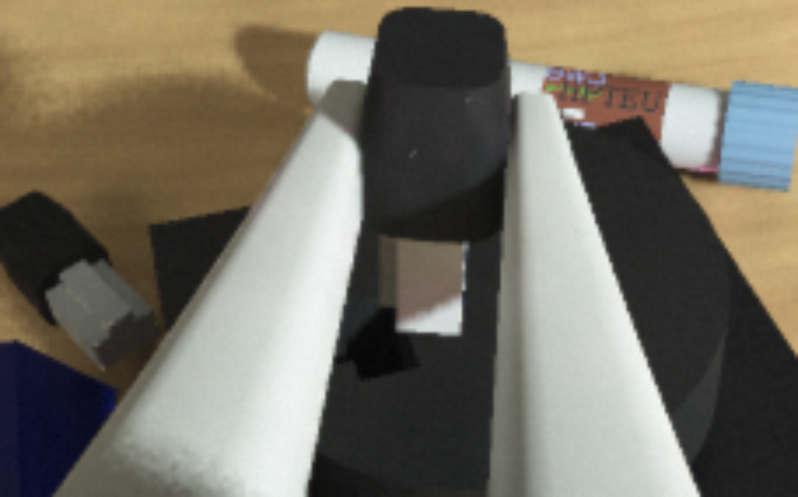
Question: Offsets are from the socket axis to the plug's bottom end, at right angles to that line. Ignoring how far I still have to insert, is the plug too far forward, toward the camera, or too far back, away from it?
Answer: It's too far forward.
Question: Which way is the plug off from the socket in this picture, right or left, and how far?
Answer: Right, 6.9 mm
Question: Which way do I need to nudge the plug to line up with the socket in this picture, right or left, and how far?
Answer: Left, 6.9 mm
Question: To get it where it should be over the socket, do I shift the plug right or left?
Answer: left
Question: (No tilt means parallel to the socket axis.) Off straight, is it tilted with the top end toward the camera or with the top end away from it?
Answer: Top away
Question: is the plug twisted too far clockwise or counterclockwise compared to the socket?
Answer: clockwise
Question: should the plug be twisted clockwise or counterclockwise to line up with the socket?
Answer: counterclockwise
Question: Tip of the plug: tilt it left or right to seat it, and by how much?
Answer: Right by 5°
